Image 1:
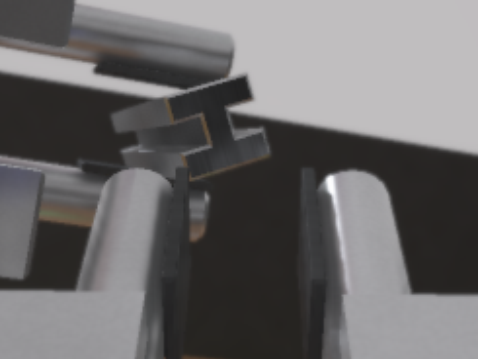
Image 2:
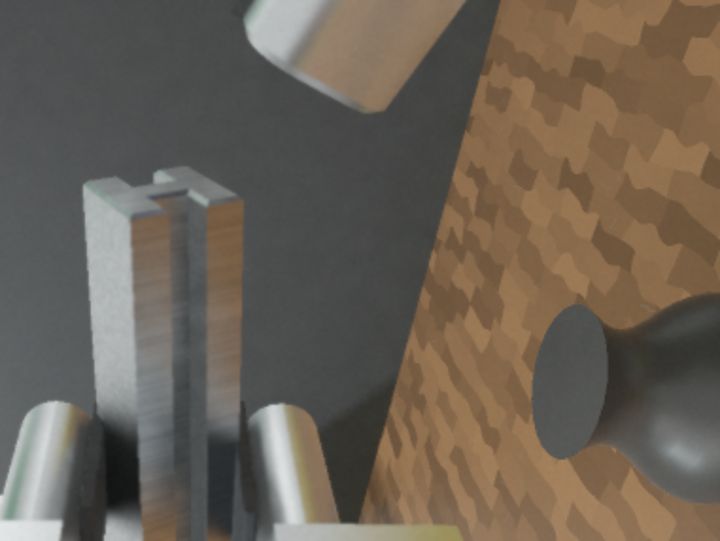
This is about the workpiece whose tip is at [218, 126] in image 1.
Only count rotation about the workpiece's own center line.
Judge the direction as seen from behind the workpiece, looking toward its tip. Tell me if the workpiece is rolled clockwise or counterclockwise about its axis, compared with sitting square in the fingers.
clockwise
